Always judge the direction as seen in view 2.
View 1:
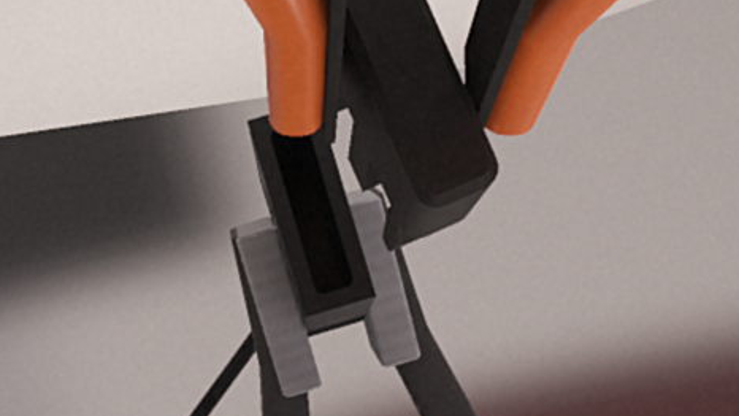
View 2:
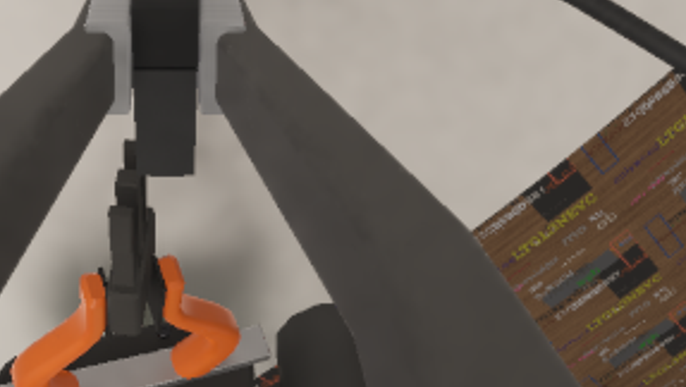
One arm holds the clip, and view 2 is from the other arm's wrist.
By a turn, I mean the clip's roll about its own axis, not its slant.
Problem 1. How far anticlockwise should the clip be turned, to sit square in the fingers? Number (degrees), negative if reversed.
23.8
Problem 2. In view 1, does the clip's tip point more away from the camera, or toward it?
away
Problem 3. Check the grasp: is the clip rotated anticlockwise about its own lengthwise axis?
no
